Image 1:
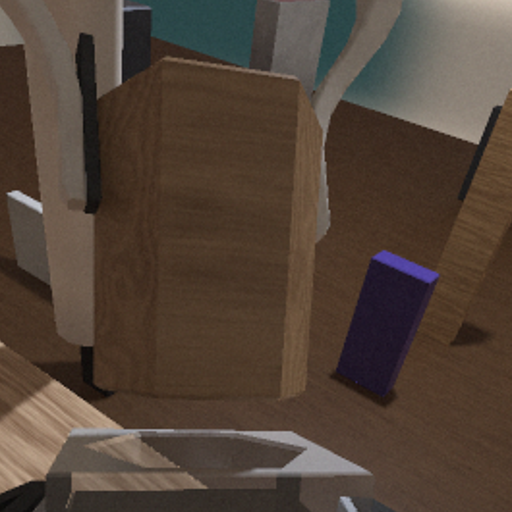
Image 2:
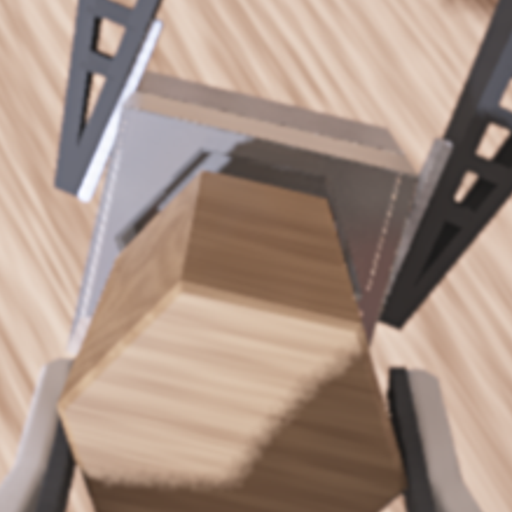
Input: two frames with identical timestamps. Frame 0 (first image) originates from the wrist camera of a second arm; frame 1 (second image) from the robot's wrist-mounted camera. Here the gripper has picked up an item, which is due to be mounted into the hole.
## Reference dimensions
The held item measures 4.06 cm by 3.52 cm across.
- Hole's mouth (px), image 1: (199, 447)
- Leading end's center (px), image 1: (203, 391)
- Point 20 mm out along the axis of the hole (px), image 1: (203, 343)
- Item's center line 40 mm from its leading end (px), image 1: (211, 167)
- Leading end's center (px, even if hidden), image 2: (238, 284)
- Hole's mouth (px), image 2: (238, 266)
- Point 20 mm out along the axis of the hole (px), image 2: (237, 313)
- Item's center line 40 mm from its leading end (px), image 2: (234, 408)
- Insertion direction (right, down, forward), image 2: [0.03, -0.17, 0.99]
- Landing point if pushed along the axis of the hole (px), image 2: (239, 260)
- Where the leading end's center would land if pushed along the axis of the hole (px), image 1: (201, 448)
